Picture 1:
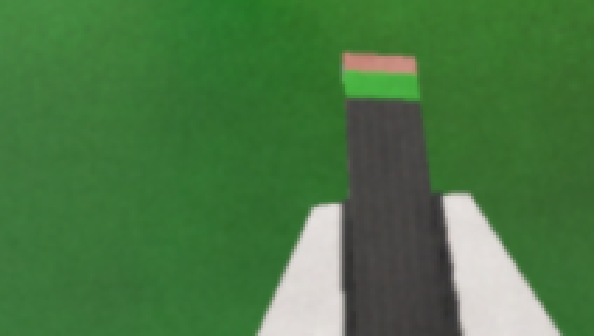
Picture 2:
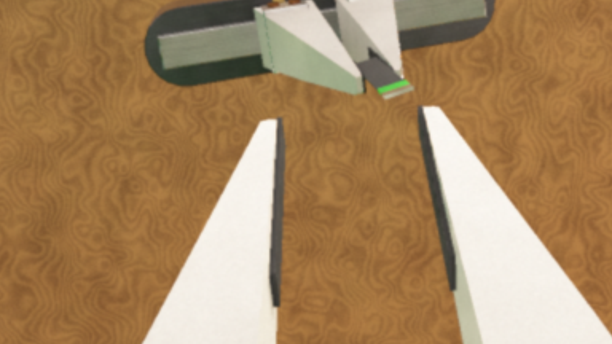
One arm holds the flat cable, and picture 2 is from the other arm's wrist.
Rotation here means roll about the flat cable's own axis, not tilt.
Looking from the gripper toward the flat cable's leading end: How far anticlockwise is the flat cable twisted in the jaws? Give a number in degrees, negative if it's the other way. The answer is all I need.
-8

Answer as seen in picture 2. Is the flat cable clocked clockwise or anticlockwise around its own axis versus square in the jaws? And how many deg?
anticlockwise, 8°

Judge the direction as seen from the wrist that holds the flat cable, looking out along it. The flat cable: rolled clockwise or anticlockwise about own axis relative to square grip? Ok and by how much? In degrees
clockwise, 8°

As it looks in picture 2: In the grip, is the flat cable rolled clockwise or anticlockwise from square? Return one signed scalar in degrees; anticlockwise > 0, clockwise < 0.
8
